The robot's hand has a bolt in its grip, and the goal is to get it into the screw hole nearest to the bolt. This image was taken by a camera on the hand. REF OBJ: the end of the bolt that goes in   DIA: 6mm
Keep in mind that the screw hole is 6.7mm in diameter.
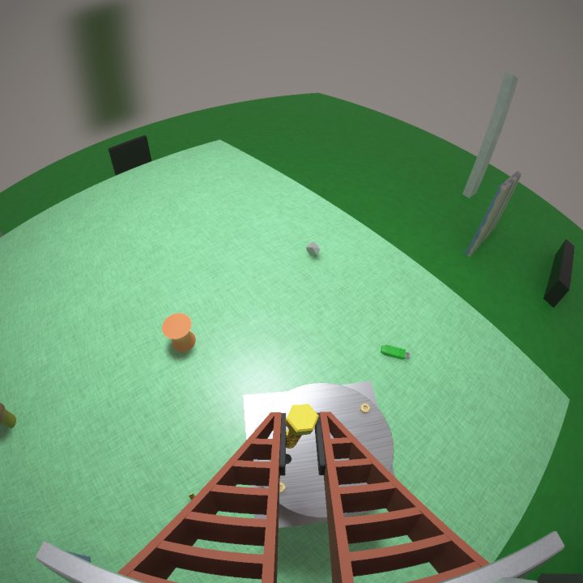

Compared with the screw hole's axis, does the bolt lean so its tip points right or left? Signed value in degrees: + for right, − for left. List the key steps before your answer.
Tip at (289, 442)
30 mm back along its center line: (300, 420)
If it were straight, that would be at (293, 425)
The difference has a component of 7.7 px right
At about 3.05 px/mm, that's 7.7 / 3.05 = 2.5 mm
Its top leans asin(2.5 / 30) = 5° that way, so its tip points left
So: -5

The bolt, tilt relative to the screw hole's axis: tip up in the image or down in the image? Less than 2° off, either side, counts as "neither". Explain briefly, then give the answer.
Tip at (289, 442)
30 mm back along its center line: (300, 420)
If it were straight, that would be at (293, 425)
The difference has a component of 5.3 px up in the image
At about 2.86 px/mm, that's 5.3 / 2.86 = 1.9 mm
Its top leans asin(1.9 / 30) = 4° that way, so its tip points down in the image
So: Down

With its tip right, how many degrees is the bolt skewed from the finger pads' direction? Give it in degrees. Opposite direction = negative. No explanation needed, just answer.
-8

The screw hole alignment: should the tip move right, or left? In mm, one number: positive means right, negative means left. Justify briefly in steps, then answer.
Tip at (289, 442), screw hole at (286, 458)
Gap along the axis ≈ 56.9 mm
Pushed straight in, it lands at (285, 458)
Its miss has a component of 1.0 px left
Scale that way ≈ 1.68 px/mm
Offset = 1.0 / 1.68 = 0.6 mm
So: 0.6
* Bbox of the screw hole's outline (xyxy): [280, 453, 291, 464]
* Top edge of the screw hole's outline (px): (286, 453)
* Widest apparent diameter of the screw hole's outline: 11 px
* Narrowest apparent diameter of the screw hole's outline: 10 px
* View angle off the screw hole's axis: 8°
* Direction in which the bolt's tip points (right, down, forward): [-0.13, 0.69, 0.71]
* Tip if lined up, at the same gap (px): (290, 442)
